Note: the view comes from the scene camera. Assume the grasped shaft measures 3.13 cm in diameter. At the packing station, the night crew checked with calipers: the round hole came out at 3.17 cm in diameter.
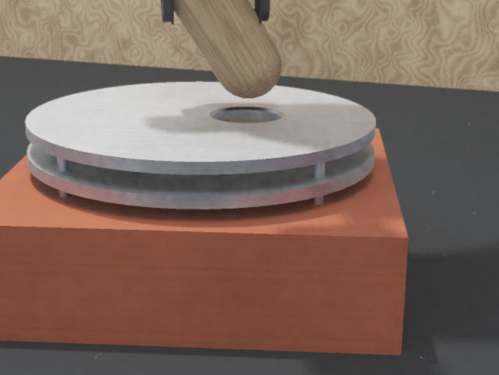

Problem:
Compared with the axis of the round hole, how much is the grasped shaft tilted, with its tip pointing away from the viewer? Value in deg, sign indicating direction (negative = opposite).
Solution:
-1.5

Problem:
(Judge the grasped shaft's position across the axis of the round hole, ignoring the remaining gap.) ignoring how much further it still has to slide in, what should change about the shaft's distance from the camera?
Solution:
make it closer

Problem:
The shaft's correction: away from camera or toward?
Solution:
Toward the camera.

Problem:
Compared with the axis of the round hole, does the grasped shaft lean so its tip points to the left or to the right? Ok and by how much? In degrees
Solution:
32.6° right

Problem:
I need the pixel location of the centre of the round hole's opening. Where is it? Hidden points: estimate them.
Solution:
(246, 114)

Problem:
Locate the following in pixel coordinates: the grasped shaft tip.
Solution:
(265, 92)

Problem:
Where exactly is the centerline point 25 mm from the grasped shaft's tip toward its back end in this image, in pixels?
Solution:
(237, 47)

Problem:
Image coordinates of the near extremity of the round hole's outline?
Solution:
(246, 122)

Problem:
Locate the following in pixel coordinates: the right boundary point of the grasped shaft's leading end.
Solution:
(271, 89)

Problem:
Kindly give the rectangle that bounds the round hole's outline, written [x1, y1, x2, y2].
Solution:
[212, 107, 280, 122]

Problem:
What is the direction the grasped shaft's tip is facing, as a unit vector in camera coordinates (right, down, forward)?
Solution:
[0.53, 0.82, 0.22]

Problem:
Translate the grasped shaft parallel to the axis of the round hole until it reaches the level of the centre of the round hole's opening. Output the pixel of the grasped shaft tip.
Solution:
(265, 109)
